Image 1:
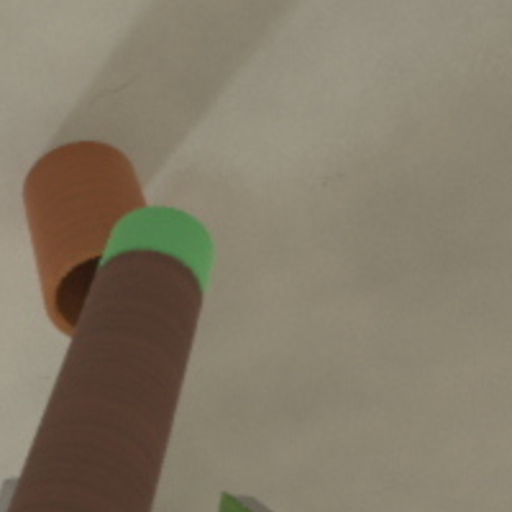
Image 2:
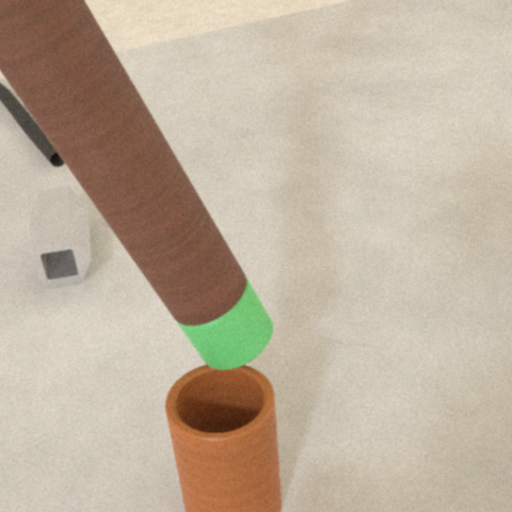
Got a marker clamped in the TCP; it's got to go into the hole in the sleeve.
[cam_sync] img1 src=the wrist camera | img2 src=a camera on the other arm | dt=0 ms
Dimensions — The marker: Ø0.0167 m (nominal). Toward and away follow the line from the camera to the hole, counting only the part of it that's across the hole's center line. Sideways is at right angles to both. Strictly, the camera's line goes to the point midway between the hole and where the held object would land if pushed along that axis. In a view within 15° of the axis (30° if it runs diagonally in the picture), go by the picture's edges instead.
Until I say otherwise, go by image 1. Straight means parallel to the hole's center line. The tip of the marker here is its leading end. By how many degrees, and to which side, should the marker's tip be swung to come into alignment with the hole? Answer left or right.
19 degrees, left

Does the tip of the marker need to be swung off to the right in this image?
No.

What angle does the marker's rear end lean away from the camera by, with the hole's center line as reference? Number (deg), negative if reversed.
-9

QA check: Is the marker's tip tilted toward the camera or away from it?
The tip is tilted 9° away from the camera.

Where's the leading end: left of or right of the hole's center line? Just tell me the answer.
right

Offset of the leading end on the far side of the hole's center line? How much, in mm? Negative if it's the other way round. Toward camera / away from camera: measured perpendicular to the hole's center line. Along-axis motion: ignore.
-9.3

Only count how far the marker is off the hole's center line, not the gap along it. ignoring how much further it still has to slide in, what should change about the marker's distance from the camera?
make it farther
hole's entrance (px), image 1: (108, 297)
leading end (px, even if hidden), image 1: (161, 246)
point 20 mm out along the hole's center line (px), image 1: (130, 373)
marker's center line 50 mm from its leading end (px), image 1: (100, 442)
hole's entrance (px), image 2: (219, 397)
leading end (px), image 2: (238, 342)
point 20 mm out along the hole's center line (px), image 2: (209, 320)
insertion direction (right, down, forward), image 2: [0.05, 0.78, 0.63]
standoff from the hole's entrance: 2.7 mm
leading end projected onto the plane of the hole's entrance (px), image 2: (239, 351)
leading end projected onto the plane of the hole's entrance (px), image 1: (158, 237)

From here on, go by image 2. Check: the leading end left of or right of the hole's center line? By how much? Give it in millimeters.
right, 5.2 mm
